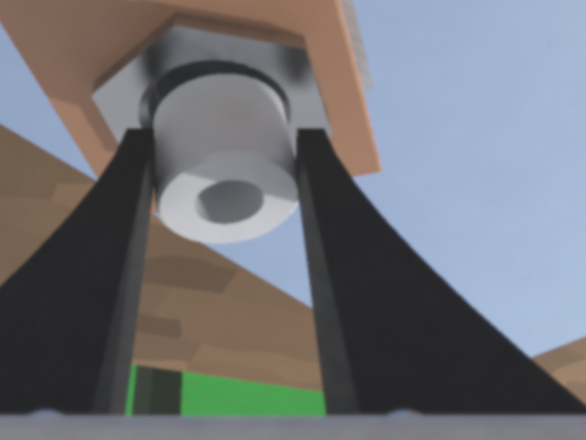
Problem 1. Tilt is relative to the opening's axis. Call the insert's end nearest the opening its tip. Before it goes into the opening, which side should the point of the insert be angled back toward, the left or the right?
It should be angled back toward the right.
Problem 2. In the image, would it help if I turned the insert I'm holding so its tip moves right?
Yes
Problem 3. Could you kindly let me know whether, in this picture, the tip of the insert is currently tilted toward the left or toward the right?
The tip is tilted toward the left.
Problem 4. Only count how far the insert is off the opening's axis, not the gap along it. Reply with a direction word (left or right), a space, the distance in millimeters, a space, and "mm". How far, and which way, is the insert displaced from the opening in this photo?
right 1.1 mm
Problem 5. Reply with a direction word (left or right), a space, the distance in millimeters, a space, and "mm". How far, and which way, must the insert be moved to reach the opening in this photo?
left 1.1 mm
